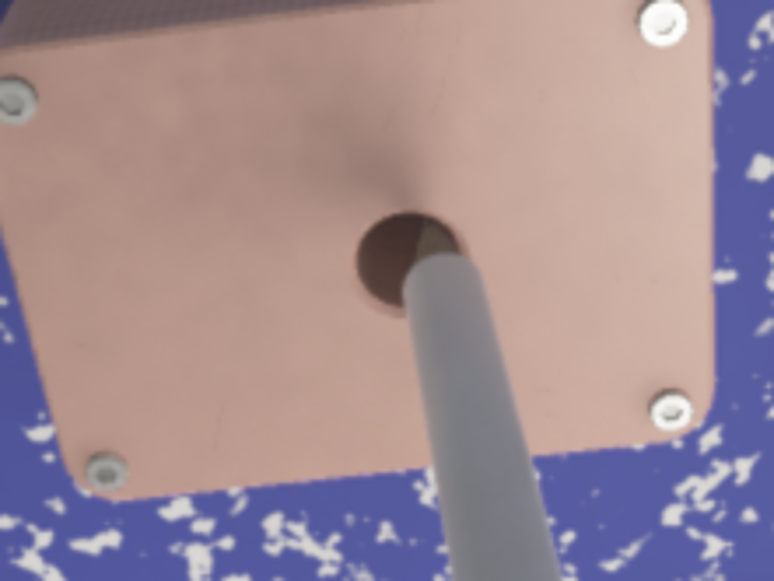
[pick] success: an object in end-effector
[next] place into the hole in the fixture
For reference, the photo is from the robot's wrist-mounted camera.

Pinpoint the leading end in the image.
(428, 219)

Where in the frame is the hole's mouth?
(409, 264)

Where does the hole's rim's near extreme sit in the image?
(404, 215)

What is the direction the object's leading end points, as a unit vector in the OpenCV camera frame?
[-0.06, -0.56, 0.83]

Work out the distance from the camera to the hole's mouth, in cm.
18.4 cm

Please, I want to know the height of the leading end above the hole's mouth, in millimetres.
1.5 mm

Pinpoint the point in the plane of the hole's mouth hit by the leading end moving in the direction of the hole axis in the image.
(428, 214)

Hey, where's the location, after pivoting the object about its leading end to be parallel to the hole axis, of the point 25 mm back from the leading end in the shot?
(440, 326)

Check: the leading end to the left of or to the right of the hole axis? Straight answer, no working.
Right

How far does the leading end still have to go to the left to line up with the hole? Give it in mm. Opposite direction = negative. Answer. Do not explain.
2.7

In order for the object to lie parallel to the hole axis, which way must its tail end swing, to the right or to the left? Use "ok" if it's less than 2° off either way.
Left

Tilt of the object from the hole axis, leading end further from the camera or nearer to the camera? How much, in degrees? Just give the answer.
Nearer, 1.4°

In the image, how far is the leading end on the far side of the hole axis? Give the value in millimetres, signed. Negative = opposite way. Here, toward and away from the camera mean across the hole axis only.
-6.0

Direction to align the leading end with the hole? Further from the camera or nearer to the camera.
Further
